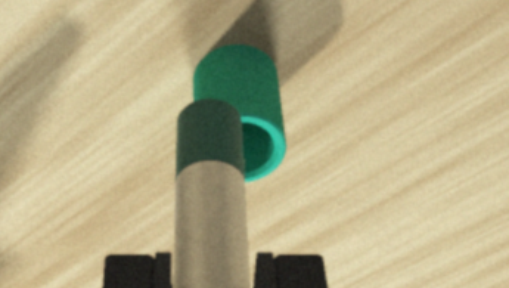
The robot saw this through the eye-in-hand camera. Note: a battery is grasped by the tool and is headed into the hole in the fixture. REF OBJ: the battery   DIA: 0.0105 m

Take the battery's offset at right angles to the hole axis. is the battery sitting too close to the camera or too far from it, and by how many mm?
too close to the camera, 10 mm
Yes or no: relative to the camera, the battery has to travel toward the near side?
No
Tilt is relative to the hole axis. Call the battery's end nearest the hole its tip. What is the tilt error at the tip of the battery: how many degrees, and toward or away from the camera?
1.7° toward the camera
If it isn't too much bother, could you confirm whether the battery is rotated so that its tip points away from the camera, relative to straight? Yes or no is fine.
No
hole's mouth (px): (240, 151)
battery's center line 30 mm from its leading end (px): (211, 268)
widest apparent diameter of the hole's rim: 69 px
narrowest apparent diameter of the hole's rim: 51 px
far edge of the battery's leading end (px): (210, 145)
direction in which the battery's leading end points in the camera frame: [0.01, -0.77, 0.64]
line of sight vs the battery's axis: 41.5 deg
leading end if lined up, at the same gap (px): (241, 166)
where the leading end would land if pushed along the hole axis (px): (208, 107)
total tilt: 1.9 deg
